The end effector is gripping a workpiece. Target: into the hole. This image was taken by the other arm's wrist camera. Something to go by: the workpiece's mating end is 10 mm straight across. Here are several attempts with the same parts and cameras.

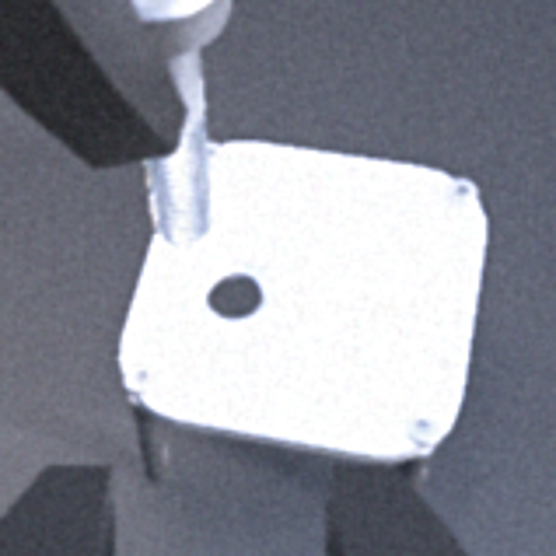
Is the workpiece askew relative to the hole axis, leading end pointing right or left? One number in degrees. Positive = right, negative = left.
0.8
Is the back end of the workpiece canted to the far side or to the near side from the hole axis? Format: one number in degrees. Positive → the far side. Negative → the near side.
-3.1
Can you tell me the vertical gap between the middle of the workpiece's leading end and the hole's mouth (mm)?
17.2 mm

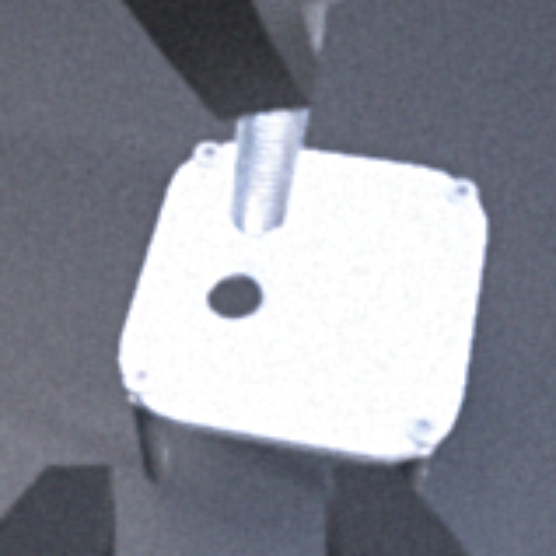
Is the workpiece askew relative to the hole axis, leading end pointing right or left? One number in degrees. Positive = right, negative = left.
-6.4
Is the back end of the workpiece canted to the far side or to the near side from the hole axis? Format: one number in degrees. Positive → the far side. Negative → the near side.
2.8
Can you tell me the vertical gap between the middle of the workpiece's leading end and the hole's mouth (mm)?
23.5 mm

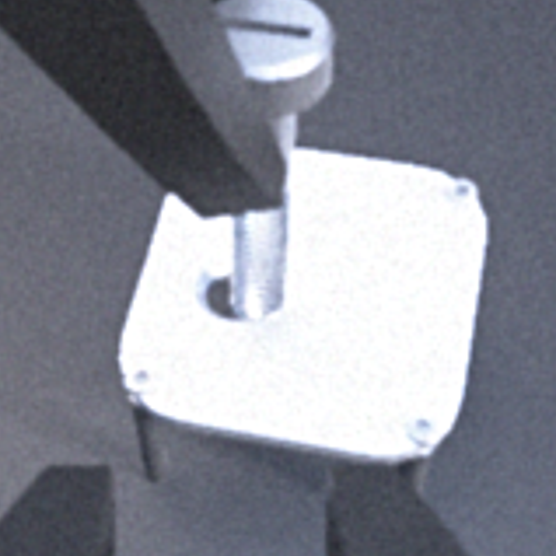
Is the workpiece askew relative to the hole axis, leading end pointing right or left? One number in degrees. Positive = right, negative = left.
-1.4
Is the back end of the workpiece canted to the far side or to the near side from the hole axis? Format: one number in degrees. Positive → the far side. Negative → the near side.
6.1
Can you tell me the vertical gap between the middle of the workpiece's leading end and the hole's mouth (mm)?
2.5 mm
